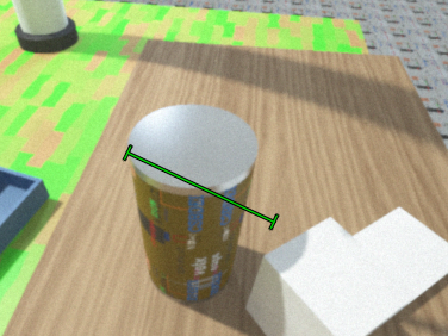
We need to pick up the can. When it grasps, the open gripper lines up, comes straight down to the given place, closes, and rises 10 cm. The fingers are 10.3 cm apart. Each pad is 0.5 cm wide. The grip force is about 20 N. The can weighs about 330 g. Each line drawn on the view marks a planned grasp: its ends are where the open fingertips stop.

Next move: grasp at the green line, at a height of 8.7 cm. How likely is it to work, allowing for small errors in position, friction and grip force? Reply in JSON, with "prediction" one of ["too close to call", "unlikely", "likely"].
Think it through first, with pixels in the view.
Open fingertips: [127, 152] and [273, 222]
Way in: clear.
The fingers overlap it by 3.5 cm from their tips.
Width at the pads: 6.5 cm
Once gripped, the pads press on it head-on.
Weight: about 330 g
Center of mass: [190, 216], 0.4 cm horizontally from the middle of where it's gripped
The pads can hold that.
Answer: {"prediction": "likely"}
